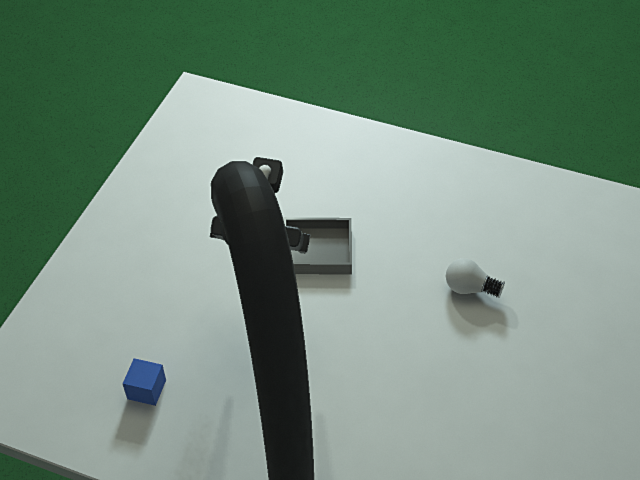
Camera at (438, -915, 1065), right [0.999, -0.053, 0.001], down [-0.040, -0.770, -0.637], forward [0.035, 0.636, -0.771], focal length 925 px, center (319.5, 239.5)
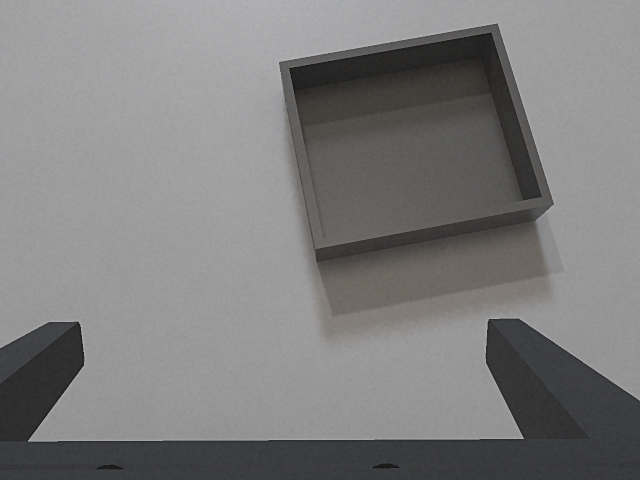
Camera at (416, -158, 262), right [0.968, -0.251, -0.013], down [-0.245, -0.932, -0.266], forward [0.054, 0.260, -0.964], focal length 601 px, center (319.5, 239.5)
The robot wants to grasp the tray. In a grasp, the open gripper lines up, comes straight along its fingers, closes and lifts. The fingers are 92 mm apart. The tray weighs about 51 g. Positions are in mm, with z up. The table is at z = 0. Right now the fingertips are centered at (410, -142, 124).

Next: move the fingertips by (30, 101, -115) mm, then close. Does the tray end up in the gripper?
Yes.

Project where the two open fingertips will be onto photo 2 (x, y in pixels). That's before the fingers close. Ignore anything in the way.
(212, 136) and (413, 134)

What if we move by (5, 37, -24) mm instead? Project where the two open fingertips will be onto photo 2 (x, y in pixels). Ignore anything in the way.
(114, 217) and (440, 214)

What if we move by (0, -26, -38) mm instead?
(150, 446) and (481, 444)
